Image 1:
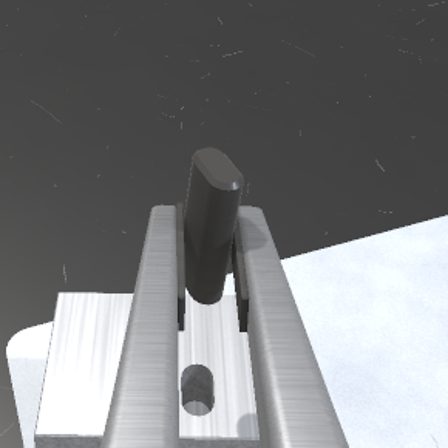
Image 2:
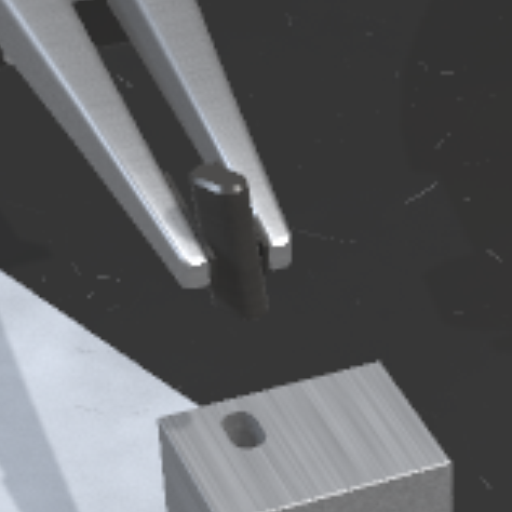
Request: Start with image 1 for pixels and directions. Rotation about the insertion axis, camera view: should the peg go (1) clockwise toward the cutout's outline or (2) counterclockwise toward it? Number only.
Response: 1
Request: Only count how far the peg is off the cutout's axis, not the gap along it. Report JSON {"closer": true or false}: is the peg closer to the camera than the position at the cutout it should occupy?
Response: {"closer": false}
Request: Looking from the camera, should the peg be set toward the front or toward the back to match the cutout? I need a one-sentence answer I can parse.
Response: It should be set toward the front.
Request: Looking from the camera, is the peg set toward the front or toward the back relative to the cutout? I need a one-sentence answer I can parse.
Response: It is set toward the back.
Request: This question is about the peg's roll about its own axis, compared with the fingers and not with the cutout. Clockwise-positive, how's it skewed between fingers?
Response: -27.1°
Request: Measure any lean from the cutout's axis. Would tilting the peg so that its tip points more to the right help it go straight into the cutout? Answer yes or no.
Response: yes
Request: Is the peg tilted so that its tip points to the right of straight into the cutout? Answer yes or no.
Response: no
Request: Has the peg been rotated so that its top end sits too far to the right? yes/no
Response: yes
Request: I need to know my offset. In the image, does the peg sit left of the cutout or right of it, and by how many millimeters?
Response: Left of it, 1.0 mm
